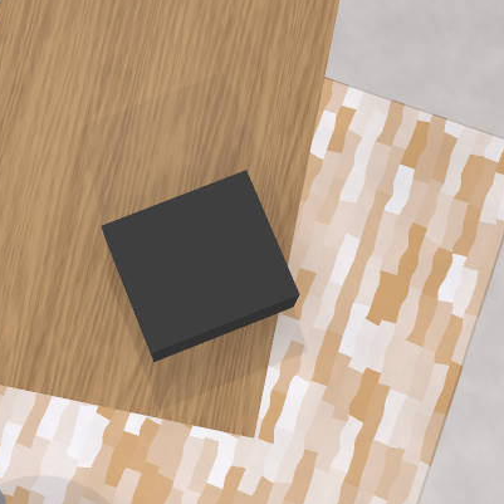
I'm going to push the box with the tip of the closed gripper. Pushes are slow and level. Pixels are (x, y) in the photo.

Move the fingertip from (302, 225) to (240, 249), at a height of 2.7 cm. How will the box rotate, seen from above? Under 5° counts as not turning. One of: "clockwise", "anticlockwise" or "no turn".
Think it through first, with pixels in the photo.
In the photo, it goes mostly left.
The center of mass is at (199, 267).
The push's line passes through the center of mass.
Pushing left, through the center of mass, slides it with almost no turn.
Answer: no turn
